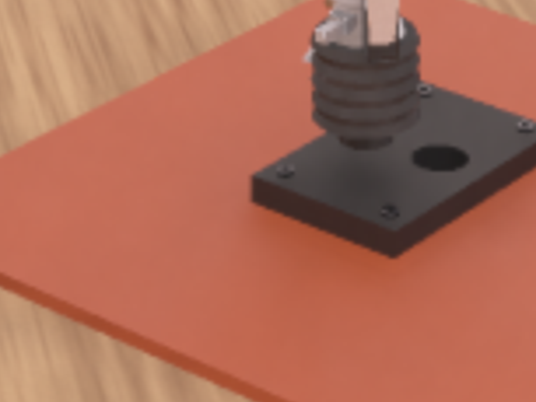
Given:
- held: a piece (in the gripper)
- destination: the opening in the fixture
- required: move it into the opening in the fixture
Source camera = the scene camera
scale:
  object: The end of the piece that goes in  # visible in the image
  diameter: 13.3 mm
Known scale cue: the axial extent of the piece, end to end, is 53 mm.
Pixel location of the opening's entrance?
(440, 158)

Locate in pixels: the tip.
(366, 138)

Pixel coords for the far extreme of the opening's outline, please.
(440, 144)

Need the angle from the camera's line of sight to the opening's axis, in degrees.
62°

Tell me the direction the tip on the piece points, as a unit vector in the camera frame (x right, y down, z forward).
[0.01, 0.86, 0.51]

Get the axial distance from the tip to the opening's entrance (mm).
5 mm

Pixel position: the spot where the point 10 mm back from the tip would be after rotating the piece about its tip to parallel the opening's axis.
(367, 99)

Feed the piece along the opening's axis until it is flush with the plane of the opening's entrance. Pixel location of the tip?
(365, 157)

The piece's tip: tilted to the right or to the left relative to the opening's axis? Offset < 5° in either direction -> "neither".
neither
